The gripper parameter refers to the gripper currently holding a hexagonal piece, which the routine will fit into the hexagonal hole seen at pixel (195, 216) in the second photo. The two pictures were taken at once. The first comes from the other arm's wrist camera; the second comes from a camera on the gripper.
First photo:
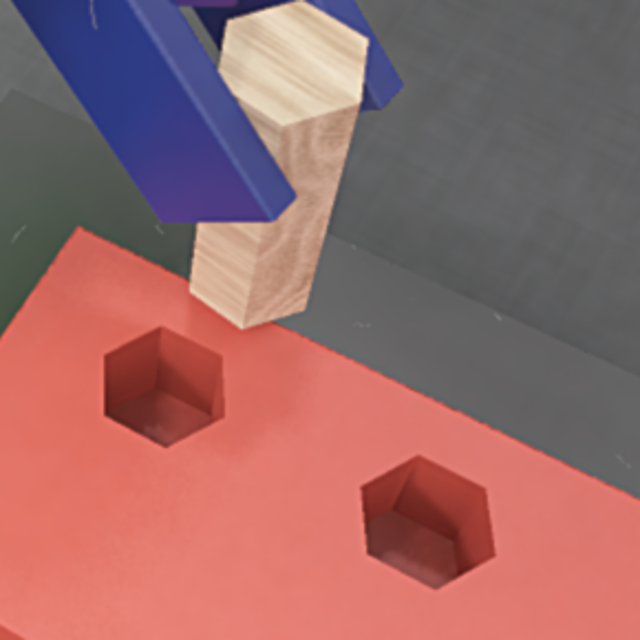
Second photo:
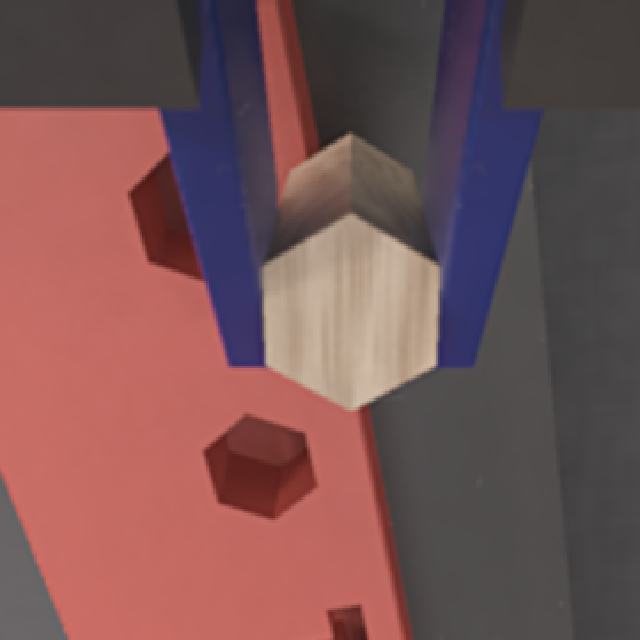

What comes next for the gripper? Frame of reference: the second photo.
Roll the hexagonal piece 10.6° anticlockwise, as seen from its back end. Shift the hexagonal piece 21.7 mm to the left and 1.5 mm toward the bottom of the picture. Then guide it straight in.
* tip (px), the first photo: (250, 272)
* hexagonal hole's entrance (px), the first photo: (163, 385)
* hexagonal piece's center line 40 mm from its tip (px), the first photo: (283, 105)
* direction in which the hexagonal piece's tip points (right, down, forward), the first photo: [0.06, 0.51, 0.86]
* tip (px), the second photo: (350, 208)
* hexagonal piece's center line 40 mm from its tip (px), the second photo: (350, 292)
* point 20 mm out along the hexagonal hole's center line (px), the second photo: (173, 253)
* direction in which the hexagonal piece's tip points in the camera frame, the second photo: [0.00, -0.51, 0.86]
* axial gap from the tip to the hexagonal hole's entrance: 1.9 mm
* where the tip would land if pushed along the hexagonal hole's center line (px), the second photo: (350, 205)
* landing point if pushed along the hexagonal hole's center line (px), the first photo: (249, 279)
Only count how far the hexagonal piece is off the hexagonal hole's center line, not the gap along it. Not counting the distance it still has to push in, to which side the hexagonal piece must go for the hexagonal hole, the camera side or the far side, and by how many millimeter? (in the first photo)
To the camera side, 19.5 mm.
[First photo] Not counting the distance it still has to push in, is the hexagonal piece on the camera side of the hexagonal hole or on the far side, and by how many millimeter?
On the far side, 19.5 mm.
